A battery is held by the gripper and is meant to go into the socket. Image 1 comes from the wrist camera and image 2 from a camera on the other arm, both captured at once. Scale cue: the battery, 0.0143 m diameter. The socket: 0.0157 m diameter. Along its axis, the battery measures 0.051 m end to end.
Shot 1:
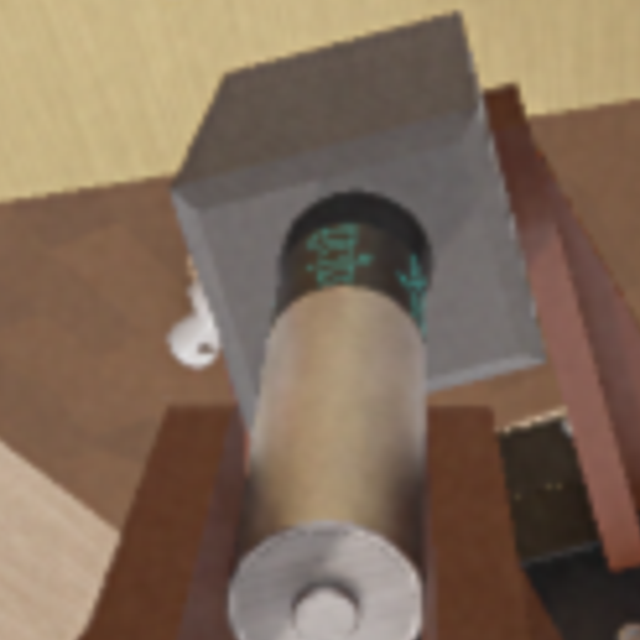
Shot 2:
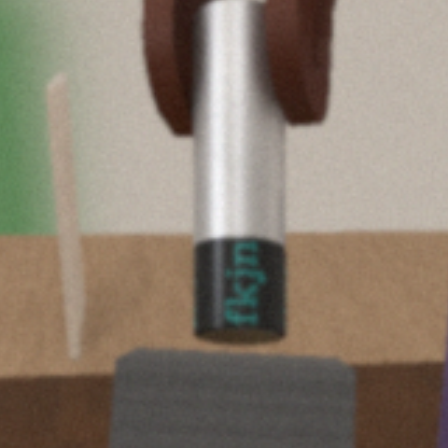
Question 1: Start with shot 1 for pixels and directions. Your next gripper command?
Swing the battery's tail end 8° toward the viewer, pivoting on its tip. Then push it straight in.
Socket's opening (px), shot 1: (356, 265)
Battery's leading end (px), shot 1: (351, 287)
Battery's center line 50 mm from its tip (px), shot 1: (325, 607)
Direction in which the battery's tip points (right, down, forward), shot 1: [-0.04, -0.41, 0.91]
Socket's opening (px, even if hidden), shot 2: (240, 380)
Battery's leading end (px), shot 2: (240, 338)
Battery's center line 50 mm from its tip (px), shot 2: (239, 20)
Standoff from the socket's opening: 6.8 mm
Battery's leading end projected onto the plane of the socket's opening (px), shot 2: (238, 380)
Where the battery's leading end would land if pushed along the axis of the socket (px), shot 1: (353, 265)
